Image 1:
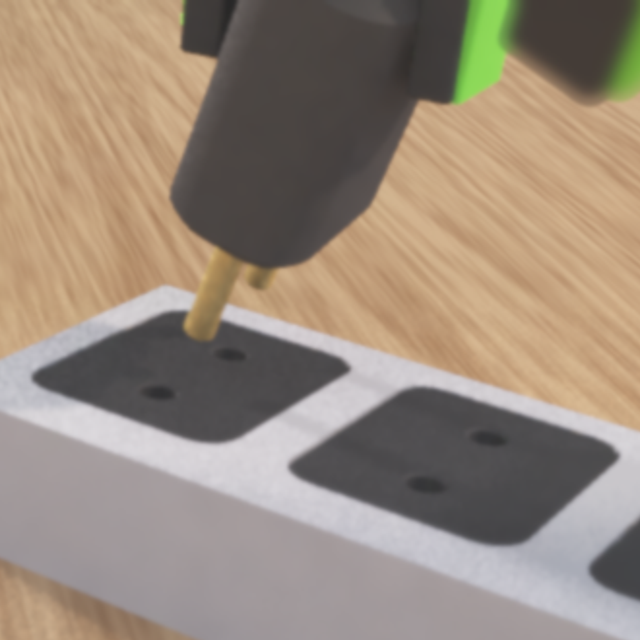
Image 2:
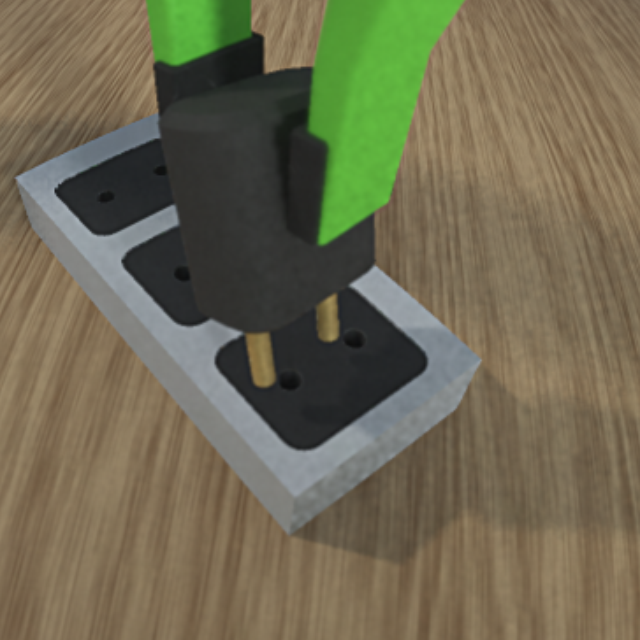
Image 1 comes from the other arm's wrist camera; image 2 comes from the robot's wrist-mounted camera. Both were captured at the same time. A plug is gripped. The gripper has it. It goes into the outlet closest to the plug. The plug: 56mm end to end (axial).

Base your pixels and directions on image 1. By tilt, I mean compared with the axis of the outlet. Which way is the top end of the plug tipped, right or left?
It's tipped right.

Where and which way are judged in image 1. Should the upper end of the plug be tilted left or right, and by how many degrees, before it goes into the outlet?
Left, 13 degrees

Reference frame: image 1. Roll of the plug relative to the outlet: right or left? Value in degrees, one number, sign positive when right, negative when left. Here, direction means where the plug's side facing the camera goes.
7

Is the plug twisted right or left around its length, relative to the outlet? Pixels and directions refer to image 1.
right

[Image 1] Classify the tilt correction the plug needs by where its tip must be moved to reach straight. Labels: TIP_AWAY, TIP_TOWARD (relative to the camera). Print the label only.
TIP_TOWARD

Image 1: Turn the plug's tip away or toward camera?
toward

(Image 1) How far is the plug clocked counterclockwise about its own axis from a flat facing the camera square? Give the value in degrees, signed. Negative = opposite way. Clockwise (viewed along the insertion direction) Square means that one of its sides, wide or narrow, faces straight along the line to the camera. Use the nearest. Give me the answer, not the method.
-15

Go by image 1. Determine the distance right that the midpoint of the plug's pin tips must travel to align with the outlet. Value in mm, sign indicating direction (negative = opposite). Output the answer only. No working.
-4

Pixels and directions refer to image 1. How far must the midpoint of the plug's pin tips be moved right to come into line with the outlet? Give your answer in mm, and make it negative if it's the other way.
-4

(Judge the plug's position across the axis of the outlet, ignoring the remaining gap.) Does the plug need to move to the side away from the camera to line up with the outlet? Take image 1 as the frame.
No
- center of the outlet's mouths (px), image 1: (194,371)
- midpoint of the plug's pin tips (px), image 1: (228,307)
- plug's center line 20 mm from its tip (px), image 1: (276,190)
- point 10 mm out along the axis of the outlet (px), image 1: (202,304)
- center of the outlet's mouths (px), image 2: (323,358)
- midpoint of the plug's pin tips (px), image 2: (297,358)
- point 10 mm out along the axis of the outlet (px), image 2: (327,329)
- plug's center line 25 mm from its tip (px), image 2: (285,251)
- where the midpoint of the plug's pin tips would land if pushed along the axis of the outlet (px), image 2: (295,377)
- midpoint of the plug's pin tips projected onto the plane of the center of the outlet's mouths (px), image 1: (222,354)

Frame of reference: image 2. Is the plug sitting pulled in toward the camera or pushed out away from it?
Pulled in toward the camera, 6 mm.

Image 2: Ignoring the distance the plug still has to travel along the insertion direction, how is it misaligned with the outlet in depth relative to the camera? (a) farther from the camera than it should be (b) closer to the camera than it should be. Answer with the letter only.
b

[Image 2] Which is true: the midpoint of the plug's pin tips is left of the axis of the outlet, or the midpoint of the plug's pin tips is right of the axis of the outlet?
left

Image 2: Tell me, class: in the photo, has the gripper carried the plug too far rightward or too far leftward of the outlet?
It has carried it too far leftward.
